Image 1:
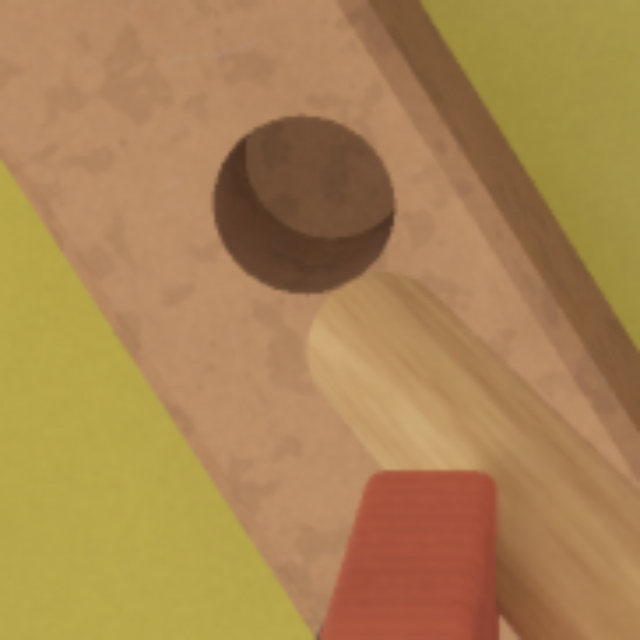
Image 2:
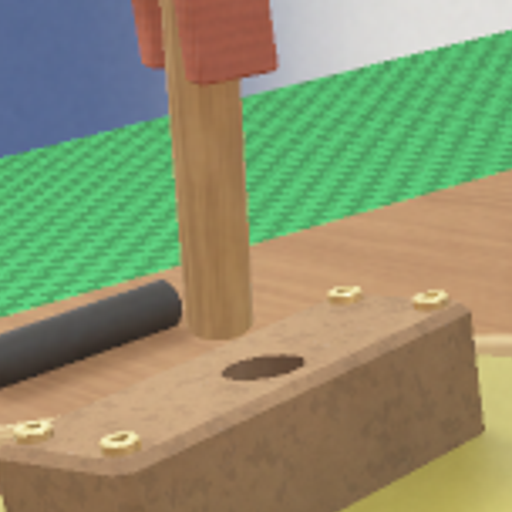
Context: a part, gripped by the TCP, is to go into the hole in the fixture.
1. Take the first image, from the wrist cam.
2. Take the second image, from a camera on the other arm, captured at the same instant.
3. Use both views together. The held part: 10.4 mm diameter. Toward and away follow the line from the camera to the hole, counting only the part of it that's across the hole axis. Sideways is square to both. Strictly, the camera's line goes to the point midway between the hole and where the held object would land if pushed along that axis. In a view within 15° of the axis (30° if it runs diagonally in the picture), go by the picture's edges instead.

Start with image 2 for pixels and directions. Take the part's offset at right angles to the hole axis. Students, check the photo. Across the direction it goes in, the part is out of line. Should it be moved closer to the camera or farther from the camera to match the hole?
Farther
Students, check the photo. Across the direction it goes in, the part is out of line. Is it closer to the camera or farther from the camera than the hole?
Closer
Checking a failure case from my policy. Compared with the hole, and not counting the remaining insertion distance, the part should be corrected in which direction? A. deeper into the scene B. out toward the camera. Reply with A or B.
A
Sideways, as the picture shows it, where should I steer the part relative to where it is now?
Further right
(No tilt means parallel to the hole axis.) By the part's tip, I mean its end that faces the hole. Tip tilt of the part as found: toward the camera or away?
As found, the tip is tilted 20° away from the camera.
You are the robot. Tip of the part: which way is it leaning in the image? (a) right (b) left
b
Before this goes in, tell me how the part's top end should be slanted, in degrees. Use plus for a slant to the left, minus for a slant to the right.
+4°
